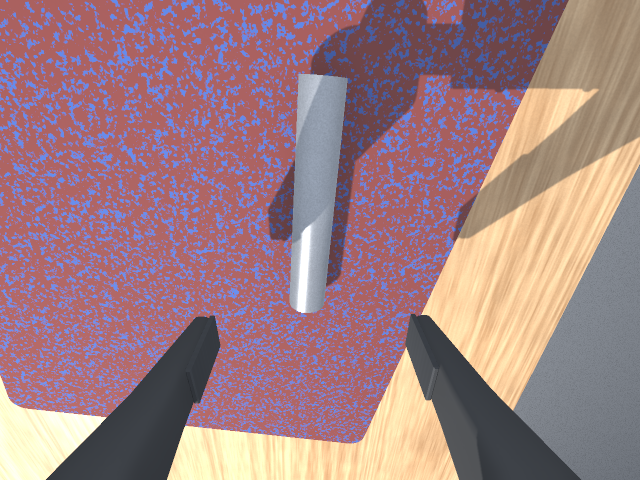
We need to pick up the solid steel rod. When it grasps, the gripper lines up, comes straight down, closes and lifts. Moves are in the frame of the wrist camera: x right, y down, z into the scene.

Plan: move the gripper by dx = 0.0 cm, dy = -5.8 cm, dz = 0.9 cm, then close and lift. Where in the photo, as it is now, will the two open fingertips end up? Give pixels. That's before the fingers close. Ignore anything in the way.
[224, 203] and [401, 204]

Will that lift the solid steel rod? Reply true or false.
true
